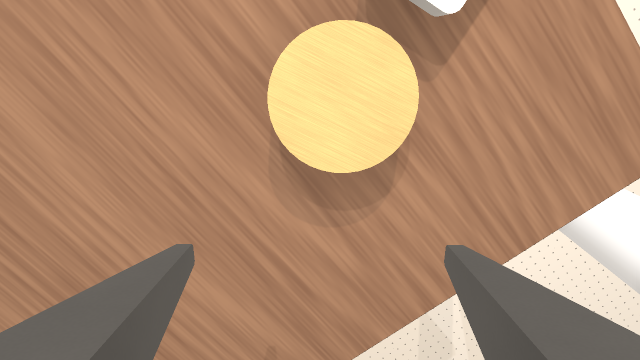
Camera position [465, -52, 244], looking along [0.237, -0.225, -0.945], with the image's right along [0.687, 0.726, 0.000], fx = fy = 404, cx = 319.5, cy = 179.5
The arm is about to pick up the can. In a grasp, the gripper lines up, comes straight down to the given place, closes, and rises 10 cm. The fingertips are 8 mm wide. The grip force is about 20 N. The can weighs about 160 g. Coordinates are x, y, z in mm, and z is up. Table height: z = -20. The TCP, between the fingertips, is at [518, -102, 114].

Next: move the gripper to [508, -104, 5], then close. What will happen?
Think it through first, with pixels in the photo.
Open fingertips: [232, 156] and [380, 156]
Their height above the table: 25 mm
Way in: a finger hits the can at [382, 160].
Answer: A finger hits the can on the way in.

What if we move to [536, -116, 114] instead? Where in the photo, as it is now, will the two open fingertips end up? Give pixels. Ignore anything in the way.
[204, 306] and [443, 306]

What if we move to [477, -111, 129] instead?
[61, 209] and [355, 210]

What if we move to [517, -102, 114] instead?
[192, 252] and [443, 252]

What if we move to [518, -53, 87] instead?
[294, 144] and [521, 145]

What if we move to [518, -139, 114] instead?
[131, 311] and [369, 311]

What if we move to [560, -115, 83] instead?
[263, 294] and [457, 295]

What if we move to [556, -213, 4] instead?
[177, 306] and [307, 306]

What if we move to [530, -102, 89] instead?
[232, 242] and [445, 242]
